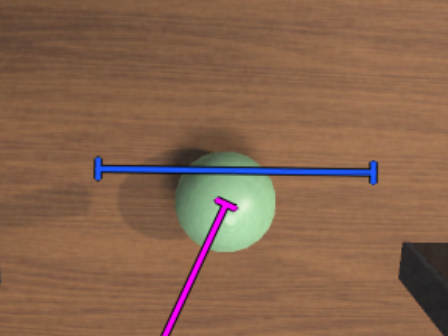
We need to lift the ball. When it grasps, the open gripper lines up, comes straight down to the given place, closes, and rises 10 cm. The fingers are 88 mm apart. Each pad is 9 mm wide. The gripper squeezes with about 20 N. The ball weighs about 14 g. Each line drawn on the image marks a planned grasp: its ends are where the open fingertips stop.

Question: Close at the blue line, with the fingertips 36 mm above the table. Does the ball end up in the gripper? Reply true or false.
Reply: false
